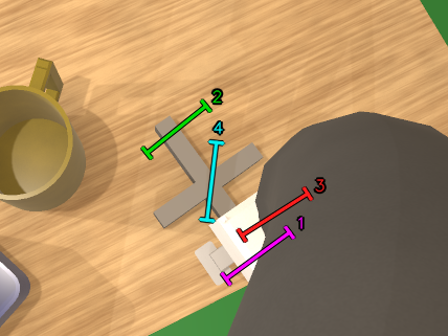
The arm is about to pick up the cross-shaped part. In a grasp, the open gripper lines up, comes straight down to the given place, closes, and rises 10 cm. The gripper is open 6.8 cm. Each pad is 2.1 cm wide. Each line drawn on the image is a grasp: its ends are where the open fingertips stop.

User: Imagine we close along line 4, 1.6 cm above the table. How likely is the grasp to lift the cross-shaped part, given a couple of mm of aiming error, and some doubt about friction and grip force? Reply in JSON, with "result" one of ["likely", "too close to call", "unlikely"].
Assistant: {"result": "likely"}
